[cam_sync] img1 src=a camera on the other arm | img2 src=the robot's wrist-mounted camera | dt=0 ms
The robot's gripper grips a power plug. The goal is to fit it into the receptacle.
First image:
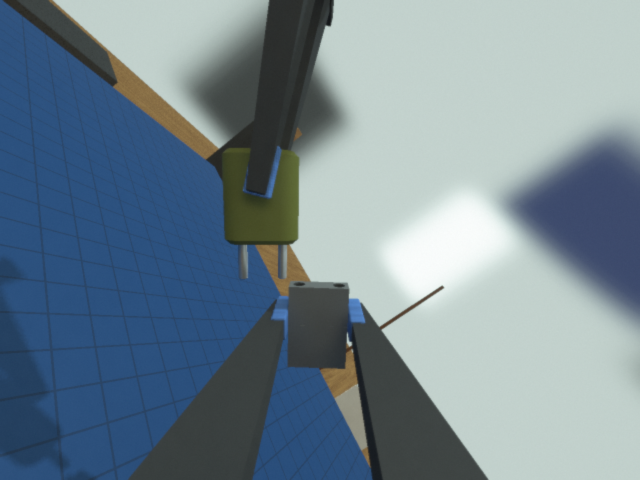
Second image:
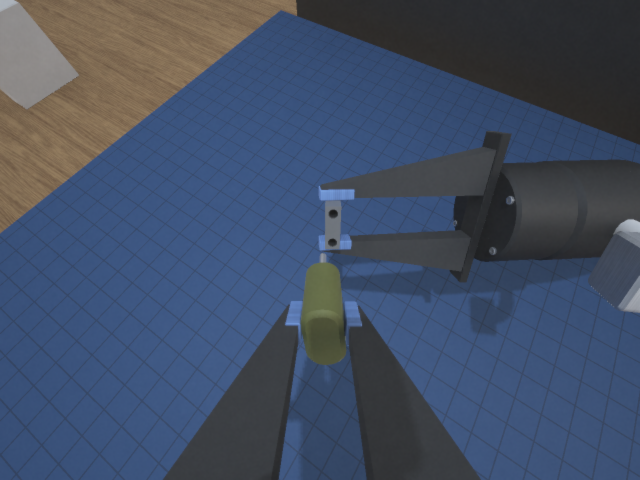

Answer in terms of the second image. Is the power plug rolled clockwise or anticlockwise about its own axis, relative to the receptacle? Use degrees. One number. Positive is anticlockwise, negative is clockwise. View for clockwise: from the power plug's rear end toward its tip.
7

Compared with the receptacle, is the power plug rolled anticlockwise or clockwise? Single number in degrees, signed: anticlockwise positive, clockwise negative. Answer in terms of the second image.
7

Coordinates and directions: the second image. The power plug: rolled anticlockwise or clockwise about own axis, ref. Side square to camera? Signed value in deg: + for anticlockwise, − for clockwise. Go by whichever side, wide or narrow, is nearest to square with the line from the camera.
7

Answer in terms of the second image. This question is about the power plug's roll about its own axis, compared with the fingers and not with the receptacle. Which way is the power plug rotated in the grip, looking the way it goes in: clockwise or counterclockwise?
counterclockwise

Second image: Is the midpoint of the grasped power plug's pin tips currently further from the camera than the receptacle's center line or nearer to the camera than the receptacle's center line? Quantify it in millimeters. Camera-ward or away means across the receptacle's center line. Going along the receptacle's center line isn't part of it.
Further, 28 mm

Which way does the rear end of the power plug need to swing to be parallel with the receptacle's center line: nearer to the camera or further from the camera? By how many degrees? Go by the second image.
Nearer, 1°

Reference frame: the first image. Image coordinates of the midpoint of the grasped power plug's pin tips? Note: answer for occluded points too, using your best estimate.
[262, 278]

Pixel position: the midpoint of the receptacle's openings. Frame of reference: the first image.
[319, 284]

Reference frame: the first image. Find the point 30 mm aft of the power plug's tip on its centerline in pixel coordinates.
[262, 217]

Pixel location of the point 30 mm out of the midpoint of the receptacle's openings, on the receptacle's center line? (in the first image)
[321, 222]

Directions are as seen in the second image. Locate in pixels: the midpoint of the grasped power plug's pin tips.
[324, 268]

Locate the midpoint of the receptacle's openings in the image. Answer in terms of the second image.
[332, 228]

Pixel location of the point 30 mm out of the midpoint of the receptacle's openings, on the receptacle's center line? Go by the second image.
[334, 253]

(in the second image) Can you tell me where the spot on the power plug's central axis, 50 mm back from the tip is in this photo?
[324, 325]

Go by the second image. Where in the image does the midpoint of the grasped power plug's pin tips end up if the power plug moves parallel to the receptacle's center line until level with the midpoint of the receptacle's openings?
[324, 267]

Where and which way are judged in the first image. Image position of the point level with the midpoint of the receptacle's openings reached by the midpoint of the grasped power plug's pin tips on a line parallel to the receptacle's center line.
[262, 279]
